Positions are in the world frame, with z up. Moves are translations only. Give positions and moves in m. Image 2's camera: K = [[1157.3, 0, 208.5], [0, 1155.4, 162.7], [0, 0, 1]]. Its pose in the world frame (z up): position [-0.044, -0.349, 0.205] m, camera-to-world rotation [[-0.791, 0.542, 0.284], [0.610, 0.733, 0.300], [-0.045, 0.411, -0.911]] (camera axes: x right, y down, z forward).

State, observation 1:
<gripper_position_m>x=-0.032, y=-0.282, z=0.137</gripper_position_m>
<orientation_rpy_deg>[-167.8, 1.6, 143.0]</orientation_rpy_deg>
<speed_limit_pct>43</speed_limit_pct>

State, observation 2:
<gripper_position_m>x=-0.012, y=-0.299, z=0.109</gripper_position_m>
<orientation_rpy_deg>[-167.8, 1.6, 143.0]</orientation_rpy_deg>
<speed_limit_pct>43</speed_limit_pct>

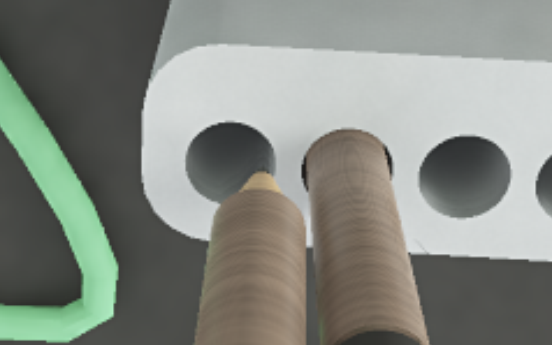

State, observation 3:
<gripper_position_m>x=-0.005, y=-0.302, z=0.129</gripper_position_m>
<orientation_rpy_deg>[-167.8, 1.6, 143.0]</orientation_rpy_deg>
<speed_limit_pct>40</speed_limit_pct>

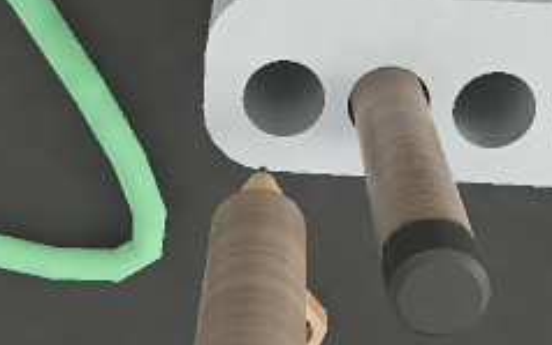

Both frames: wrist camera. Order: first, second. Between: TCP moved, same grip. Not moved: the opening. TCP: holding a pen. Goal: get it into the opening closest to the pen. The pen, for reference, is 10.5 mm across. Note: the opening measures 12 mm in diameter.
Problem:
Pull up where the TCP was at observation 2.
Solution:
x=-0.012, y=-0.299, z=0.109
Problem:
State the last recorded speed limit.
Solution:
40%
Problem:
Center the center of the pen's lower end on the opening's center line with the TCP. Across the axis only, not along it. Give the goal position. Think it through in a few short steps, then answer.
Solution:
Now at x=-0.005, y=-0.302, z=0.129
Move by x=-0.001, y=0.003, z=0.000
x: -0.005 - 0.001 = -0.006
y: -0.302 + 0.003 = -0.299
z: 0.129 + 0.000 = 0.129
So: x=-0.006, y=-0.299, z=0.129
